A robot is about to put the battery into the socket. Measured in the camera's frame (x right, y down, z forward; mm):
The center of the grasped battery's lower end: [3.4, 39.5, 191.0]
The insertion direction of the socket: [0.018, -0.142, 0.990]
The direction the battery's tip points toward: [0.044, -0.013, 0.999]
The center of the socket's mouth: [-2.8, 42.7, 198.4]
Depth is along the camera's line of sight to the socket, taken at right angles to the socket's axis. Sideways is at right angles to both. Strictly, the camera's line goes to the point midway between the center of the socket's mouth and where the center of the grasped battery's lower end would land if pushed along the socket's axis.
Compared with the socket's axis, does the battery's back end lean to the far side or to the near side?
Near side
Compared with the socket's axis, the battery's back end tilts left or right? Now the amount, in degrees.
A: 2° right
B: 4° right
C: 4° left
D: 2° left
D
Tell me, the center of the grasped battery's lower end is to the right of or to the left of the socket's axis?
Right
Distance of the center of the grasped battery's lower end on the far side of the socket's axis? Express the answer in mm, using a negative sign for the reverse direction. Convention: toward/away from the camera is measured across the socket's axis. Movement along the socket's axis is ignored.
-4.5
